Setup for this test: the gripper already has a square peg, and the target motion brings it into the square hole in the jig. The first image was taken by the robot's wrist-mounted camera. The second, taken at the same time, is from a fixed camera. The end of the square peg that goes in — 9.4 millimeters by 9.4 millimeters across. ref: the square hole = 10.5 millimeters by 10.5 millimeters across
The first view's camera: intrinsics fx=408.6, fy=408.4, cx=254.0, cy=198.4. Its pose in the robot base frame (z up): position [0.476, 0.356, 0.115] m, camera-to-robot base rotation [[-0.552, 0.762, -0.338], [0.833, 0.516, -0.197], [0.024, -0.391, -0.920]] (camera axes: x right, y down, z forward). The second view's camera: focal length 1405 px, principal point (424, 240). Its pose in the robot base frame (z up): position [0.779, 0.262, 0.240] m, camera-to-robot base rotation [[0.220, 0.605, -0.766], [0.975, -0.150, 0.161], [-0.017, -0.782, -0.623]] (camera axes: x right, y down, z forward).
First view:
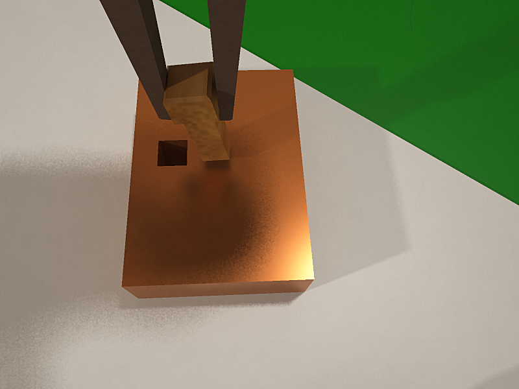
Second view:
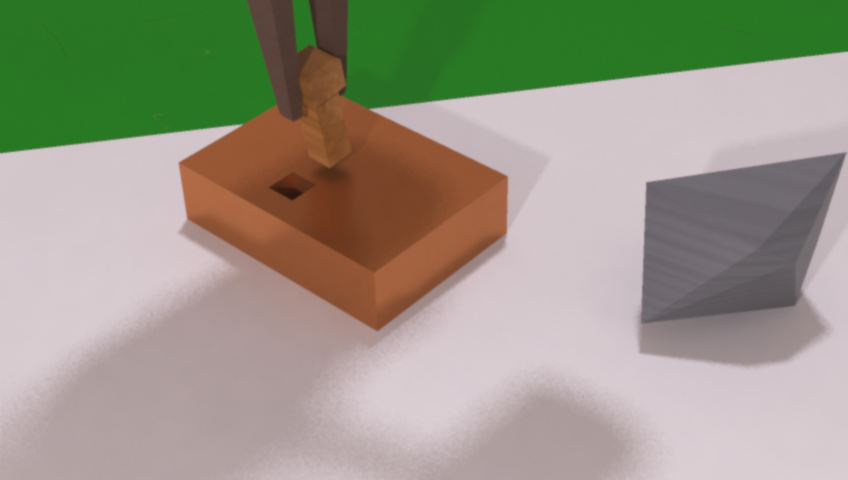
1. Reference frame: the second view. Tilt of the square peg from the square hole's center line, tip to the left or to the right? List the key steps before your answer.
Tip at (330, 154)
30 mm back along its center line: (312, 78)
If it were straight, that would be at (324, 71)
The difference has a component of 12.3 px to the left
At about 3.38 px/mm, that's 12.3 / 3.38 = 3.6 mm
Its top leans asin(3.6 / 30) = 7° that way, so its tip points to the right
Answer: right
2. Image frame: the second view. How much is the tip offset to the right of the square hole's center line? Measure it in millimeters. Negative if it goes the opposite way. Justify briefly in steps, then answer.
Tip at (330, 154), square hole at (292, 186)
Gap along the axis ≈ 3.7 mm
Pushed straight in, it lands at (331, 163)
Its miss has a component of 40.3 px to the right
Scale that way ≈ 3.24 px/mm
Offset = 40.3 / 3.24 = 12.4 mm
Answer: +12.4
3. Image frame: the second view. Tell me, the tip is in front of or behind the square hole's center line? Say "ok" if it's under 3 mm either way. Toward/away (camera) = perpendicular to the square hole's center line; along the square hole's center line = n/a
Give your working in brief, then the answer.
The second view: tip at (330, 154), square hole at (292, 186)
The first view: tip at (216, 148), square hole at (172, 152)
Let g be the gap along the axis, d the offset away from the second view's camera, and s the offset to the right in the second view
s ≈ 12.4 mm
In the second view it looks 8.9 mm out along the axis: 0.81 g + 0.59 d - 0.01 s = 8.9
In the first view it looks 15.1 mm across the axis (right is positive): 0.86 d + 0.5 s = 15.1
Solving: g = 3.6 mm, d = 10.3 mm
Answer: behind
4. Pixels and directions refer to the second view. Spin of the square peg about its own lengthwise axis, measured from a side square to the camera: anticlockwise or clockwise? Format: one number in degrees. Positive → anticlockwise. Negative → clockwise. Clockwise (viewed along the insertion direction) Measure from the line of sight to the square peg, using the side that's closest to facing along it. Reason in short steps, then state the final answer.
Across its tip, its midline runs from (319, 162) to (341, 146)
Square to the camera, that would run from (315, 157) to (345, 150)
So it's rolled about 35° anticlockwise
Answer: +35
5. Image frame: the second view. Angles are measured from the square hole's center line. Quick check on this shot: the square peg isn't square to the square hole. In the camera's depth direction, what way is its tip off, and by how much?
Away from the camera, 6°
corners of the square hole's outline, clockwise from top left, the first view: (158, 140), (187, 139), (186, 165), (157, 166)
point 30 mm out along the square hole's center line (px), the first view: (156, 102)
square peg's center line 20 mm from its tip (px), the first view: (202, 115)
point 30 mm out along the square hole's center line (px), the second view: (284, 103)
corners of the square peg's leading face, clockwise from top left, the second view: (309, 156), (330, 140), (351, 151), (329, 168)
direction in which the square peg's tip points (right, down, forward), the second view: [0.13, 0.70, 0.70]
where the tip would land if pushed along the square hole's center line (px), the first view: (217, 153)
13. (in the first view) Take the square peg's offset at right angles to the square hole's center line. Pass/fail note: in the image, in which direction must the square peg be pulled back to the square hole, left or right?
Left
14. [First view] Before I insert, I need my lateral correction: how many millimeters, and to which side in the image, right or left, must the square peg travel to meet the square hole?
15.5 mm, left
